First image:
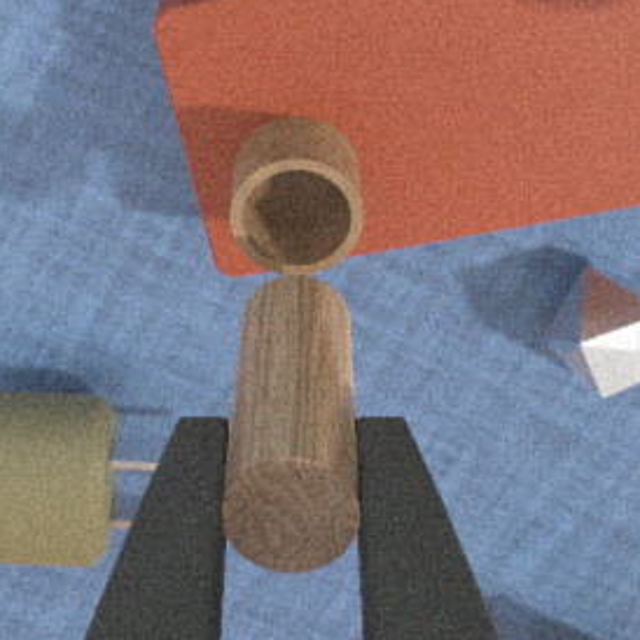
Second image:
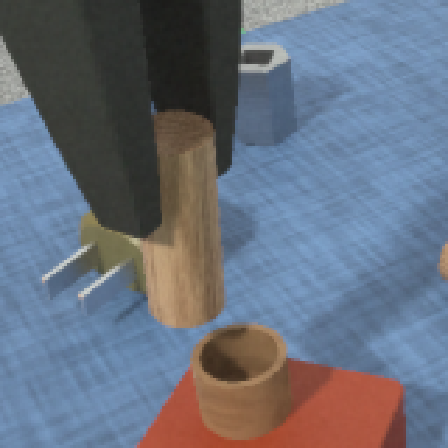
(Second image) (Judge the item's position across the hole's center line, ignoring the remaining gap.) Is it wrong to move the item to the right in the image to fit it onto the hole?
No
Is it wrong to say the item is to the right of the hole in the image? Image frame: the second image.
Yes
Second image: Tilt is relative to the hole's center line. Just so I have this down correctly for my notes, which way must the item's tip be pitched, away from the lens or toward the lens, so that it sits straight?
Toward
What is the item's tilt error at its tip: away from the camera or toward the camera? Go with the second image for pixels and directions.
The tip is off by 2° away from the camera.
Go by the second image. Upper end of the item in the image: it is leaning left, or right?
right
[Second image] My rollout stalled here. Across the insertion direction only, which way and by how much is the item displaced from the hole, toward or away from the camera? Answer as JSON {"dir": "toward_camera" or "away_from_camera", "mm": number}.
{"dir": "away_from_camera", "mm": 7.7}
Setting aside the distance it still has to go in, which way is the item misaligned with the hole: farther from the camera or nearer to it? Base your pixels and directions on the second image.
Farther
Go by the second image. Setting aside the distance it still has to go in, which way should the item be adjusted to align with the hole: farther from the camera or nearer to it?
Nearer
